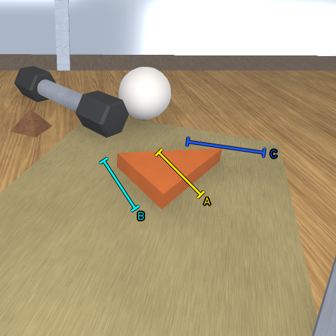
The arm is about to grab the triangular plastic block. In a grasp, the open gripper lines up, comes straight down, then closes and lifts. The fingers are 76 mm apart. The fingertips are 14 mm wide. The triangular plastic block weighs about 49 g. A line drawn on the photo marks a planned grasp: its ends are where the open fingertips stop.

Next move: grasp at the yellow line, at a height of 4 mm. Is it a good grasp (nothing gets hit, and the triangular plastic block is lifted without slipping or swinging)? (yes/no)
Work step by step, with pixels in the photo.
Open fingertips: (158, 152) and (200, 194)
Way in: clear.
The fingers overlap it by 11 mm from their tips.
Width at the pads: 45 mm
Once gripped, the pads press on it about 20° from head-on.
Weight: about 49 g
Center of mass: (168, 170), 10 mm horizontally from the middle of where it's gripped
The pads can hold that.
Answer: yes
